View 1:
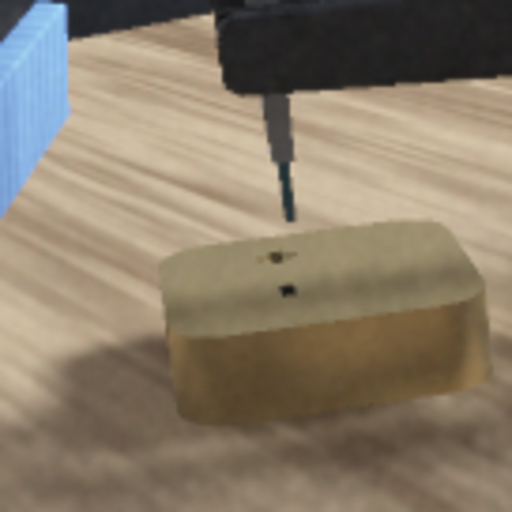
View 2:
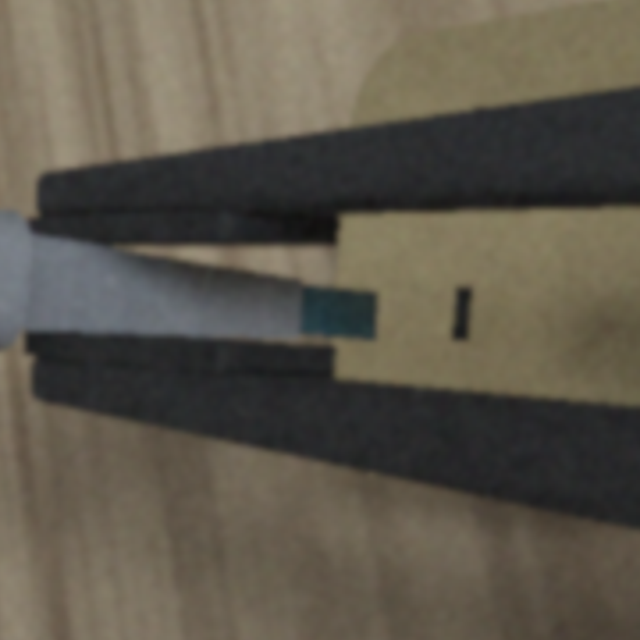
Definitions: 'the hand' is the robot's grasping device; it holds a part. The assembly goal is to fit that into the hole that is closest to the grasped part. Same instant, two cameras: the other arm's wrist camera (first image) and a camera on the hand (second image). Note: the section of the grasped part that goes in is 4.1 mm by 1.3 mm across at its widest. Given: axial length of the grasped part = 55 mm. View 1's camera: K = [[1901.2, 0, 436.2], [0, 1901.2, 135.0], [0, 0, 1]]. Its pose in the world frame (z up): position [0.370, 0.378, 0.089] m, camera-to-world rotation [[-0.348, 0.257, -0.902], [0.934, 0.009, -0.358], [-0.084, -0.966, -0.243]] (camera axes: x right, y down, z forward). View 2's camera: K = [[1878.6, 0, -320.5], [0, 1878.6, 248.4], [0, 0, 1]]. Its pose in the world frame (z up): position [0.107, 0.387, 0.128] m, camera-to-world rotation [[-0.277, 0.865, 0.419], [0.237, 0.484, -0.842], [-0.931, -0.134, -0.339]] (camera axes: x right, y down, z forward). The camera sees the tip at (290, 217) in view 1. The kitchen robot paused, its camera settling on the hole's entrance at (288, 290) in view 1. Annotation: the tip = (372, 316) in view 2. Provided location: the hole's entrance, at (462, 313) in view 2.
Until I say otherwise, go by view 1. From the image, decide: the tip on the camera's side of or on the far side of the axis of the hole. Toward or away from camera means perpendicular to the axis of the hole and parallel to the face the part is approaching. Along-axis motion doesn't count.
camera's side
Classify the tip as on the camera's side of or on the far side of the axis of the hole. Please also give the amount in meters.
camera's side, 0.001 m
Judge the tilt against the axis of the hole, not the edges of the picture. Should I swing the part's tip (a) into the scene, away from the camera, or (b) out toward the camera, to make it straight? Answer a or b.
b
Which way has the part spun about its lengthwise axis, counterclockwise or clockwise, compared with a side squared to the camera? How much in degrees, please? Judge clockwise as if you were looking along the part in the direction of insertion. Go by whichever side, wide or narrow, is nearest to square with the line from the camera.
Hard to tell from this view: somewhere between 24° clockwise and 32° counterclockwise. A closer look or another angle would help.
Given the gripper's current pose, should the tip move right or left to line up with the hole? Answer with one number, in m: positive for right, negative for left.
-0.001
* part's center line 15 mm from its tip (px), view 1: (275, 104)
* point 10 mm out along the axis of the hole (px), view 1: (280, 216)
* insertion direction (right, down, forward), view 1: [0.08, 0.97, 0.24]
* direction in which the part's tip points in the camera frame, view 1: [0.10, 0.95, 0.29]
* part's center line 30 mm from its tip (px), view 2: (49, 285)
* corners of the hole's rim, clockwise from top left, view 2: (457, 288), (470, 288), (466, 339), (453, 339)
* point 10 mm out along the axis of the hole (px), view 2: (366, 299)
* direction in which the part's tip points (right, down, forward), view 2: [0.94, 0.09, 0.32]
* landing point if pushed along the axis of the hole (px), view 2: (470, 331)
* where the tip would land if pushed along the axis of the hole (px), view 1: (298, 292)
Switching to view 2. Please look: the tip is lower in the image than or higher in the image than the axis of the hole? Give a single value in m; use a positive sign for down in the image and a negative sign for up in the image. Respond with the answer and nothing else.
0.001
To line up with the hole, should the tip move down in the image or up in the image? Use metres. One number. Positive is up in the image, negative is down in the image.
0.001
